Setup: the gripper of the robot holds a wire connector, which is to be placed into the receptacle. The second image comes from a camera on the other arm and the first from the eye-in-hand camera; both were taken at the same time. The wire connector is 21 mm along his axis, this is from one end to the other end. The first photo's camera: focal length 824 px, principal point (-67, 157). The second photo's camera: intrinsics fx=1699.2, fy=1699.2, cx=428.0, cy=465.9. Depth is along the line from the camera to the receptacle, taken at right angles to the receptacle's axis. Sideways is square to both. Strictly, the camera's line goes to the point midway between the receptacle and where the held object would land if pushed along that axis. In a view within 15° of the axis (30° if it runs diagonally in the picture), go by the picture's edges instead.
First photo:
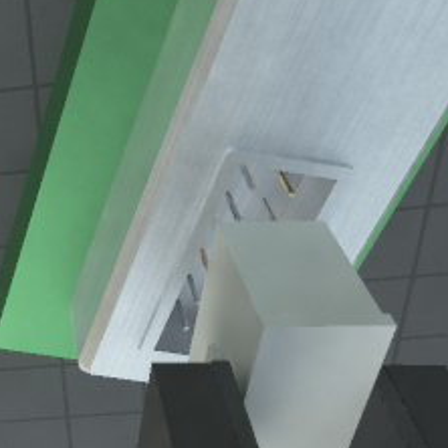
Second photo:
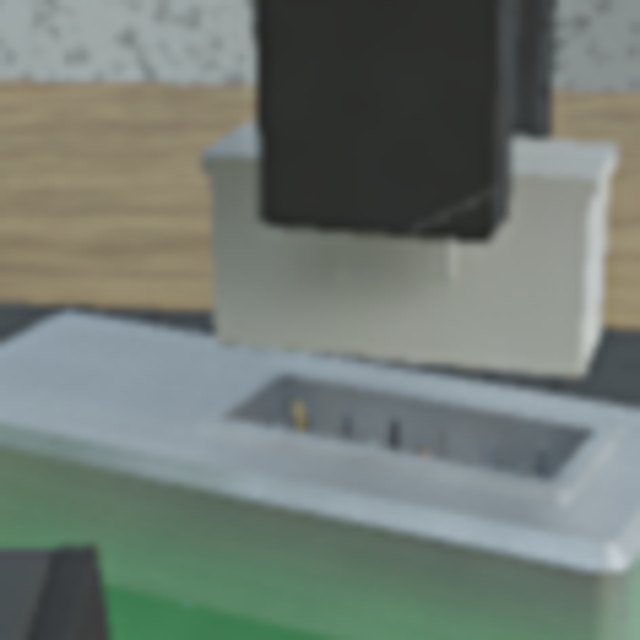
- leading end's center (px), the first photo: (243, 323)
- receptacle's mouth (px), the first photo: (238, 272)
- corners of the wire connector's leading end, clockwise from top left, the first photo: (216, 220), (323, 219), (266, 410), (176, 410)
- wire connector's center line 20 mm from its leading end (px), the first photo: (290, 435)
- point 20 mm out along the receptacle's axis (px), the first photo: (277, 368)
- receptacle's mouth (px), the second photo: (407, 423)
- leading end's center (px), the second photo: (410, 339)
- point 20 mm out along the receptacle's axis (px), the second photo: (409, 251)
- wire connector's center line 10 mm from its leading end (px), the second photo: (411, 250)
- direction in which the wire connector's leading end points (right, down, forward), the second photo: [-0.01, 0.92, 0.40]
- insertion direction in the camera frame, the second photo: [-0.01, 0.91, 0.42]
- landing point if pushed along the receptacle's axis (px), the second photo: (409, 430)
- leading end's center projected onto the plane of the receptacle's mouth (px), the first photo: (225, 275)
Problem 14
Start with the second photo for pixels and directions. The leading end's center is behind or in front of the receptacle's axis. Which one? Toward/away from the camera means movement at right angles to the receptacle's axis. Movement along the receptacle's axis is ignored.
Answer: in front
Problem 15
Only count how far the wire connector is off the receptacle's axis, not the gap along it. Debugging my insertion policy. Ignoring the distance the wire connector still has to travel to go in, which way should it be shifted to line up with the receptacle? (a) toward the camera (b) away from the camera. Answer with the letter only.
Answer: b
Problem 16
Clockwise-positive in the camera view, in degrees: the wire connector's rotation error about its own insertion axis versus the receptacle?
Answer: -11°
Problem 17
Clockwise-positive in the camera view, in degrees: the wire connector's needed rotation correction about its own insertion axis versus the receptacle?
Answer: 11°
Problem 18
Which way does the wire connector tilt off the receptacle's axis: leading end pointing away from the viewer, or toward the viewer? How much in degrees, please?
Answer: toward, 1 deg
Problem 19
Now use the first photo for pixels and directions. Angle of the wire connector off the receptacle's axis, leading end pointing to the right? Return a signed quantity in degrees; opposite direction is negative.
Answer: -1
